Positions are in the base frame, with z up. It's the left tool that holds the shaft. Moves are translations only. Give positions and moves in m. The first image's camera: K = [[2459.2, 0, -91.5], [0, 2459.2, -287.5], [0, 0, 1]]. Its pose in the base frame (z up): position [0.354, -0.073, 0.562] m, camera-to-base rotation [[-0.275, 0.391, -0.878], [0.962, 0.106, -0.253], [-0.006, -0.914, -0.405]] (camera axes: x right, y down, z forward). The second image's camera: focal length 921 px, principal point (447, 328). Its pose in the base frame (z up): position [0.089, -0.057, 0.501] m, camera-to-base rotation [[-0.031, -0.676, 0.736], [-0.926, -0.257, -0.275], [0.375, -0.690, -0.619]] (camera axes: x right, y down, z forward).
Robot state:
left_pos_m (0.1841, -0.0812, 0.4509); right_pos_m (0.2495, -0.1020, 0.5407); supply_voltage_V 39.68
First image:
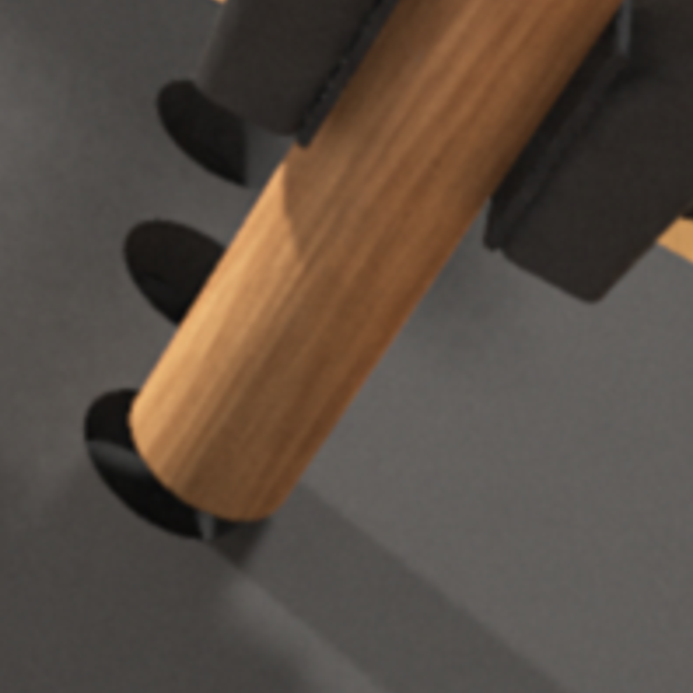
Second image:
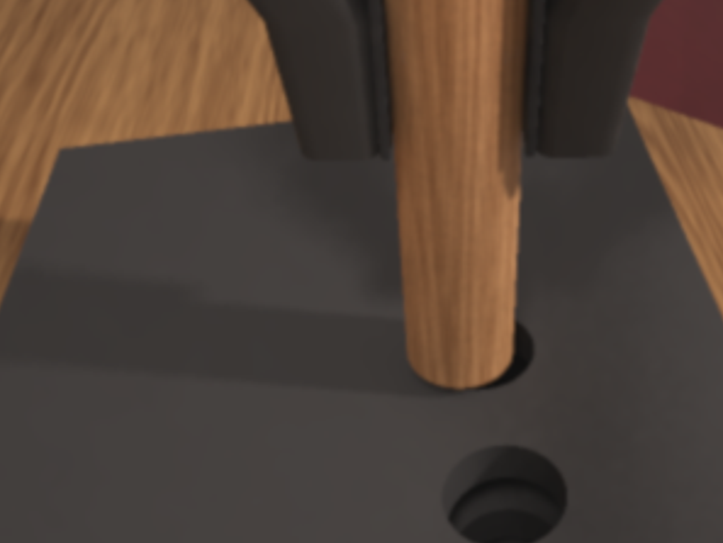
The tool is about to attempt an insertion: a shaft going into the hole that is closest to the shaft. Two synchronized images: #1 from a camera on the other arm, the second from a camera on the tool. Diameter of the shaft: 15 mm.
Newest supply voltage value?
39.68 V
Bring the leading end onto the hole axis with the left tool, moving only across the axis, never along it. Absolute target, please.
(0.1860, -0.0839, 0.4523)
